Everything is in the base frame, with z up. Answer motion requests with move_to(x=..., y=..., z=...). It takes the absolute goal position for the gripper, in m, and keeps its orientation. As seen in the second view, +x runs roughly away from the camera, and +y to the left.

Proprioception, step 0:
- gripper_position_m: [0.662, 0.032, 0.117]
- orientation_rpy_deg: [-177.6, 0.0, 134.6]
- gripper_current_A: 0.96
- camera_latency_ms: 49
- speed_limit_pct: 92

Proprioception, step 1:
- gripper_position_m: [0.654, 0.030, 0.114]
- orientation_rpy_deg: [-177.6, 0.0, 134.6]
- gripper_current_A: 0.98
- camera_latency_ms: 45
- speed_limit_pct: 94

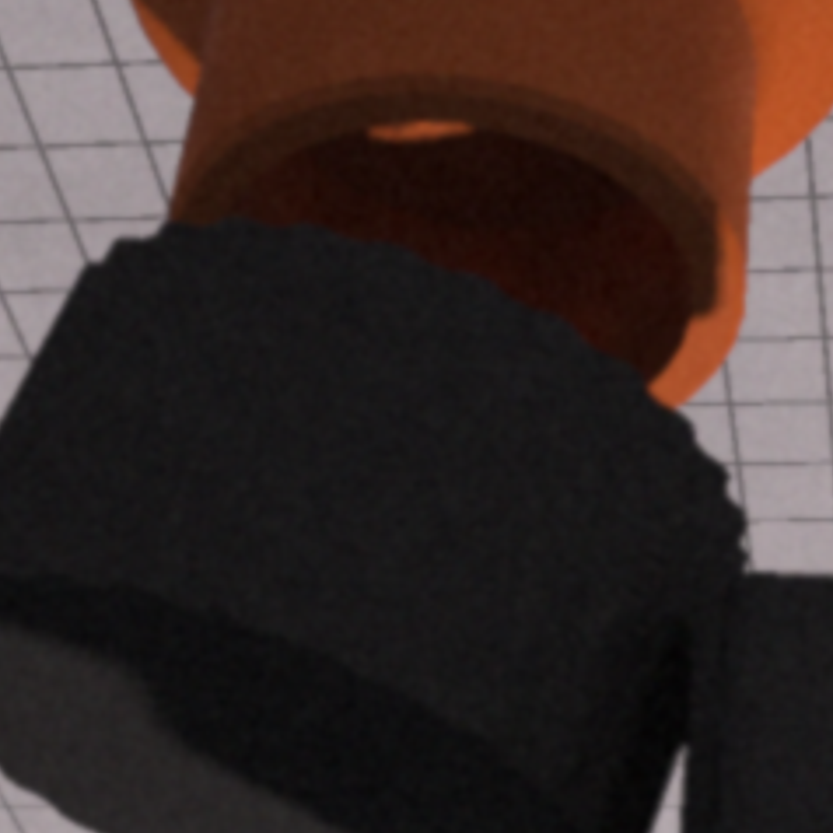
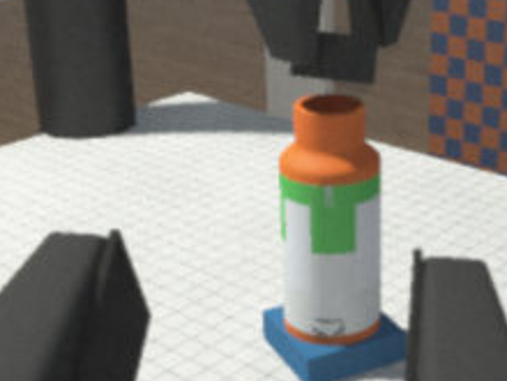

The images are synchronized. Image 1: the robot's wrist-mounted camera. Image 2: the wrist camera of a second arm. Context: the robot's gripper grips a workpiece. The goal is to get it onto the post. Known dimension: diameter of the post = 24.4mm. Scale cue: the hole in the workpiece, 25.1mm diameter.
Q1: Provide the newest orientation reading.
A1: [-177.6, 0.0, 134.6]
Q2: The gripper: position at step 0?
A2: [0.662, 0.032, 0.117]
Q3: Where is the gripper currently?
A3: [0.654, 0.030, 0.114]
